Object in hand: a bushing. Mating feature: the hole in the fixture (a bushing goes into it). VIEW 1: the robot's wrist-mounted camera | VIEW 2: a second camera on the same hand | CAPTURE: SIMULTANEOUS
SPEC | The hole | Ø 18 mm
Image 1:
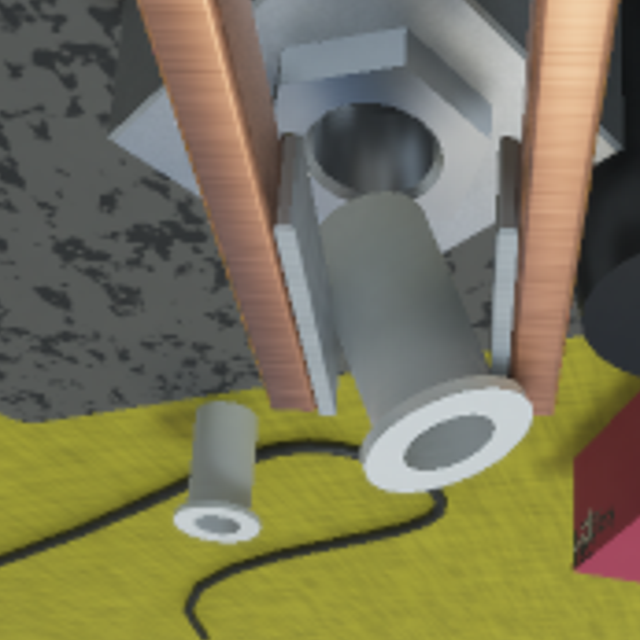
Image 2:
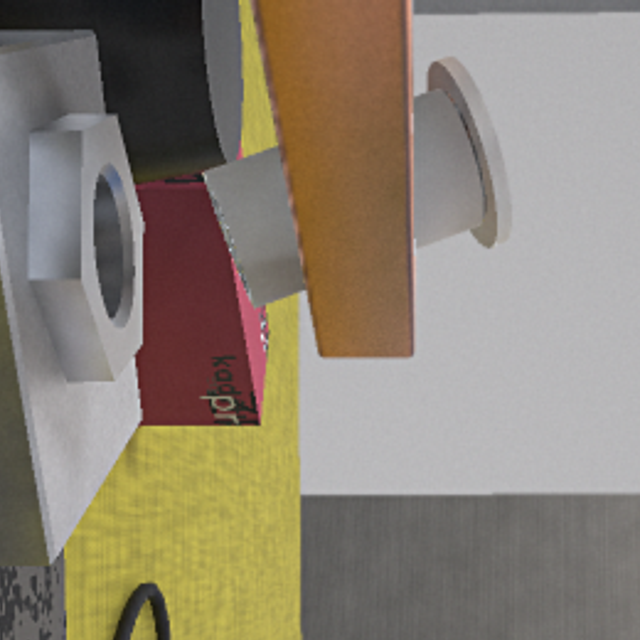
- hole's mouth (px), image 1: (373, 157)
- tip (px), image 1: (367, 240)
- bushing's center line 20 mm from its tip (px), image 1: (414, 357)
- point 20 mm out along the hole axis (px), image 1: (366, 276)
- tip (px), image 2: (229, 241)
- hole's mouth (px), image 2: (115, 247)
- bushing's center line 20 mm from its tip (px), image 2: (375, 188)
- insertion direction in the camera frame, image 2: [-1.00, 0.00, 0.01]
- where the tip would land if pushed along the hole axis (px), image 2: (113, 242)
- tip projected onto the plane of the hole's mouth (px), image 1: (372, 151)
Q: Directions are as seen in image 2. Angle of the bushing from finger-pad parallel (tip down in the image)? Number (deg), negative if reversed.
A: 22
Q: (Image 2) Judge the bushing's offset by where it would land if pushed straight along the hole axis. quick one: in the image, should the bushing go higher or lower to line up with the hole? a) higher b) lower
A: b
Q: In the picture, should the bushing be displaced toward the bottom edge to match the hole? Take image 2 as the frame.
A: Yes
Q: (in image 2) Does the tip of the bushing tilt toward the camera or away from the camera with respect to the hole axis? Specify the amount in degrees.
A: toward, 11°
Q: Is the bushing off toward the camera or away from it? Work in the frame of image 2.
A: toward
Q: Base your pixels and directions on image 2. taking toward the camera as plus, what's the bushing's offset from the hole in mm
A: +1 mm
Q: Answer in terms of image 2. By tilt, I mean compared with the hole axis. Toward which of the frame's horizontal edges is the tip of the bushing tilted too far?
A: Toward the bottom edge
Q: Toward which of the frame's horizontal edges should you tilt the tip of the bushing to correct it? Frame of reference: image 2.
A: Toward the top edge
